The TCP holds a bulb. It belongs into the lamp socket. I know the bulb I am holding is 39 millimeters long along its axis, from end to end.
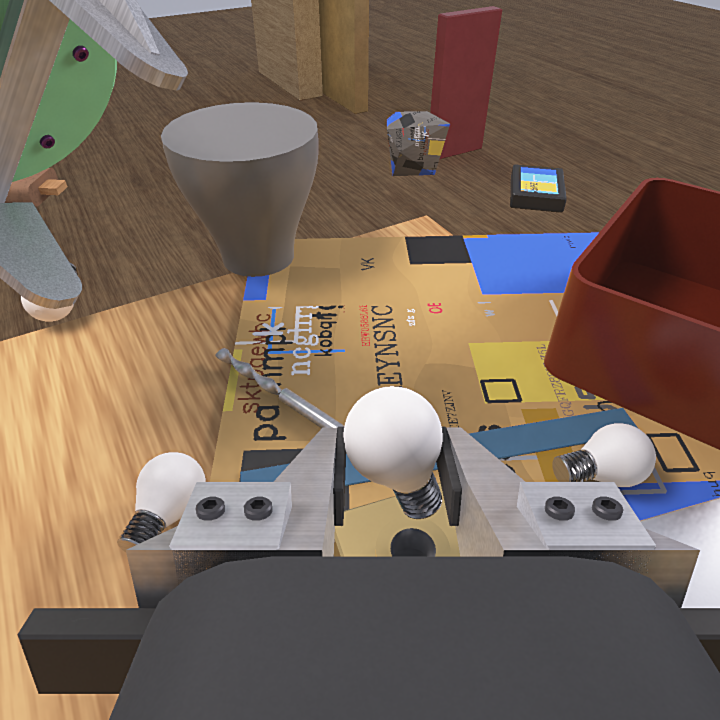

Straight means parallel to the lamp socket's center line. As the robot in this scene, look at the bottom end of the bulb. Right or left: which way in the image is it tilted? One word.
right

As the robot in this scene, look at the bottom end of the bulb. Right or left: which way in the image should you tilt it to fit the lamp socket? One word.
left

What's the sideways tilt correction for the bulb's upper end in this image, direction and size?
Right, 21°

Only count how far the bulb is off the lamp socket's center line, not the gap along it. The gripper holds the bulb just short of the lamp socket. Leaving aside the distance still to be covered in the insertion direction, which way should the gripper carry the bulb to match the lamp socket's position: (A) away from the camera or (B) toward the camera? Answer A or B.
B

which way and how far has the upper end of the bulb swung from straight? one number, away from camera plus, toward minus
+3°

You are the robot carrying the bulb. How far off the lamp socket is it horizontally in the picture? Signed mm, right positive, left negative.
+1.0 mm

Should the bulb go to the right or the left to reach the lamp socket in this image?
The left

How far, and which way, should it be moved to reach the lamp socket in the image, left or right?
1.0 mm left
